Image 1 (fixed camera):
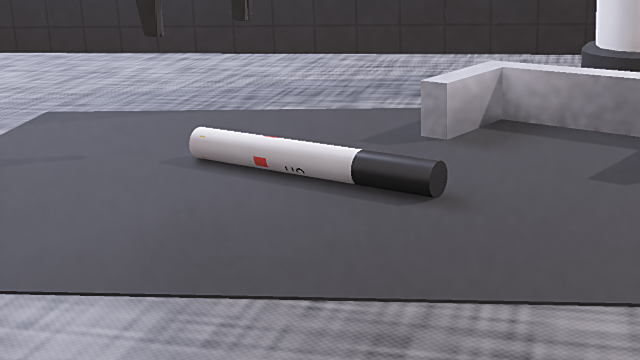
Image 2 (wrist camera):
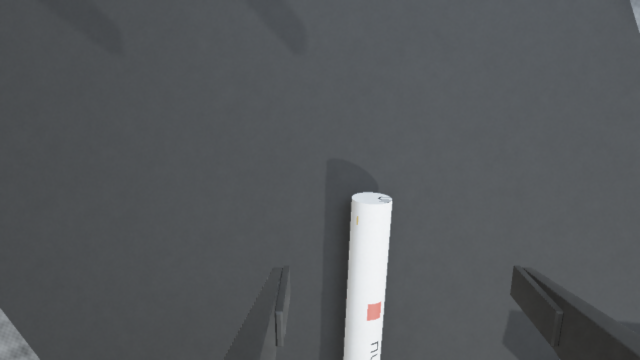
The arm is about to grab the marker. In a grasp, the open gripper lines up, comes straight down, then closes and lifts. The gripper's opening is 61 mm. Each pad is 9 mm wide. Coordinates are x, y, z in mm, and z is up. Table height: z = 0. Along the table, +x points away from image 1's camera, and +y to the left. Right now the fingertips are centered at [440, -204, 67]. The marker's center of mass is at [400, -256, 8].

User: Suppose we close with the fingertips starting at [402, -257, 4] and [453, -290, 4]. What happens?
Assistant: A finger hits the marker on the way in.
